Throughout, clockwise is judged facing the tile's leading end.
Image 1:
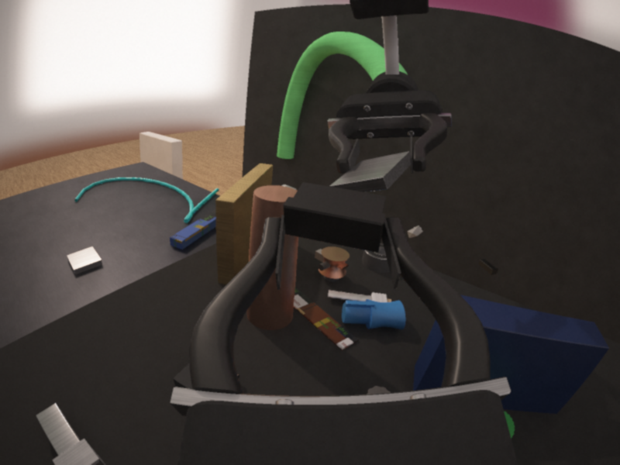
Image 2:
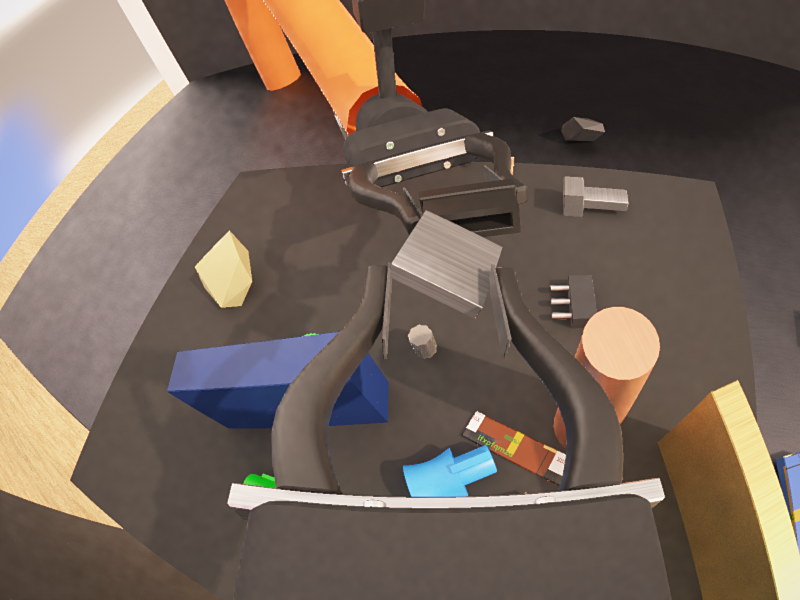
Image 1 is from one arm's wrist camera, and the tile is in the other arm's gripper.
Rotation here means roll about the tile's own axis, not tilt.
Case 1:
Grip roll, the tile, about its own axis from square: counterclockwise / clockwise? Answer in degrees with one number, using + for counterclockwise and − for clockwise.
16
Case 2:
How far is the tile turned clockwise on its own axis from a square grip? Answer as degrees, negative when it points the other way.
-16
